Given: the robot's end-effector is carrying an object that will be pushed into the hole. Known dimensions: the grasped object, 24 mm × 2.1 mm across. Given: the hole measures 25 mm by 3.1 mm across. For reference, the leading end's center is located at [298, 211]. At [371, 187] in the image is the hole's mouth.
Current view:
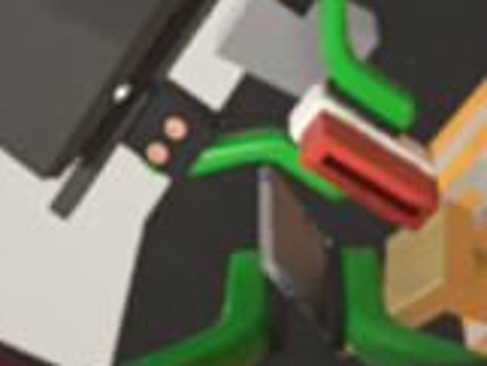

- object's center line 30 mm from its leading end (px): [308, 305]
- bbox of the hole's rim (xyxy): [318, 151, 423, 220]
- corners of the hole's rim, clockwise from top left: [327, 151], [423, 210], [414, 220], [318, 162]
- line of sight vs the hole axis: 31°
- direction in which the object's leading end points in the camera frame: [-0.04, -0.26, 0.97]
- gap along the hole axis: 8.3 mm
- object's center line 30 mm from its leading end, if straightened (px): [300, 306]
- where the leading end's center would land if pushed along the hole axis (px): [298, 190]

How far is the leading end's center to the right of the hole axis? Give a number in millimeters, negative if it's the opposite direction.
-15.0

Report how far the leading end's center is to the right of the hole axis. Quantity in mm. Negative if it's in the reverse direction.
-15.0

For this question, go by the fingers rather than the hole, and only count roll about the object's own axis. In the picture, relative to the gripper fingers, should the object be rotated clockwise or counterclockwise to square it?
It should be rotated clockwise.

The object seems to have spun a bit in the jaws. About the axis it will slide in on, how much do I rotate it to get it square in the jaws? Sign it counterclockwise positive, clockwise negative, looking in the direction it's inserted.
-31°

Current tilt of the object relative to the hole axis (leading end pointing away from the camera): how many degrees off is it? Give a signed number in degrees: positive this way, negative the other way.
0

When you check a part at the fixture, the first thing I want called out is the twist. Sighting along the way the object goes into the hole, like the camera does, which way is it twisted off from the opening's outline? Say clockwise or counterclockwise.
clockwise
